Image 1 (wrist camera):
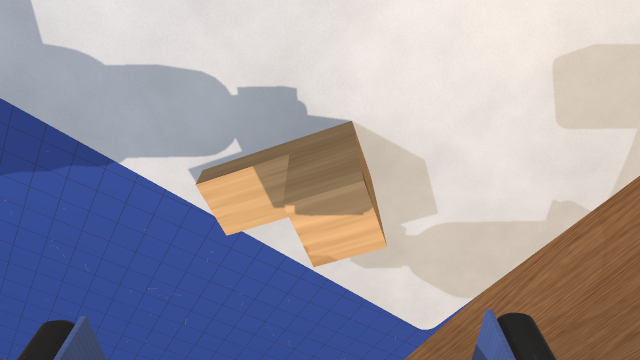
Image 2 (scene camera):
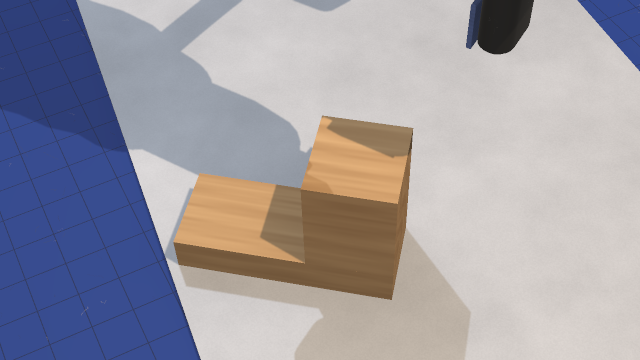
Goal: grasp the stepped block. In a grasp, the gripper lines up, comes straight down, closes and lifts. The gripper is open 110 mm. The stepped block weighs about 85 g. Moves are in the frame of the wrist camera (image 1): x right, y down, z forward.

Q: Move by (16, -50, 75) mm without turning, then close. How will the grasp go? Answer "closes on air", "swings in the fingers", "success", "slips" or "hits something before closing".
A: success

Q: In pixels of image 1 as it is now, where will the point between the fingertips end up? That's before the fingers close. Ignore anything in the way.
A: (334, 173)
